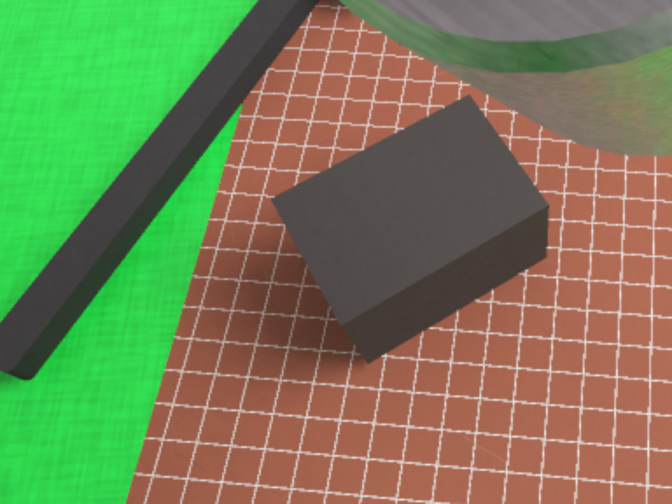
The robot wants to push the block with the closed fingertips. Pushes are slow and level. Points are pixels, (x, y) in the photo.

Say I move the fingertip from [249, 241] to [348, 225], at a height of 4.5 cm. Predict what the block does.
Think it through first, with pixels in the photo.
In the photo, it goes mostly right.
The center of mass is at [418, 230]. Projected to the push's height, it's at [413, 214].
The push's line passes through the center of mass.
Pushing right, through the center of mass, slides it with almost no turn.
Answer: It slides along with almost no turn.
